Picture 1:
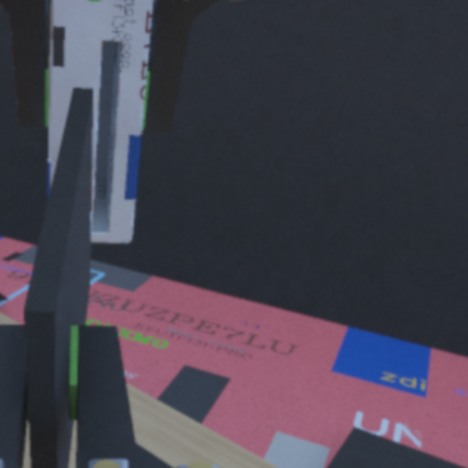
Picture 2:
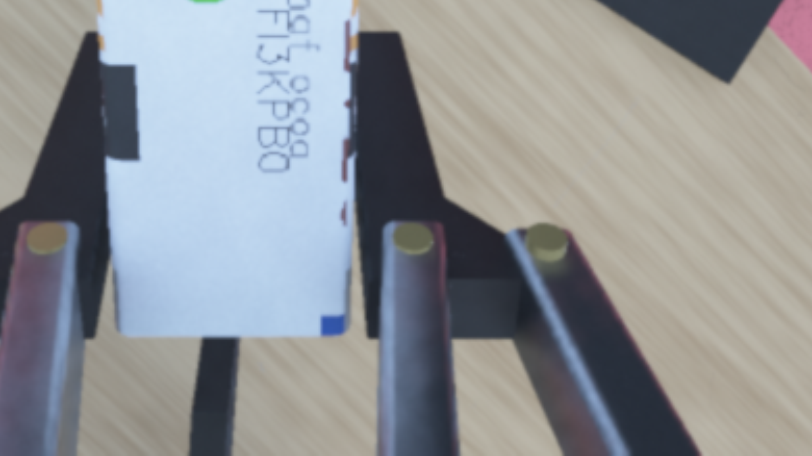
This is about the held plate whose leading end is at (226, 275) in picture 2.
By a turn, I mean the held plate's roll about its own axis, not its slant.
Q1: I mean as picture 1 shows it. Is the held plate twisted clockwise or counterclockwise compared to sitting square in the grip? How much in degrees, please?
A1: 0°
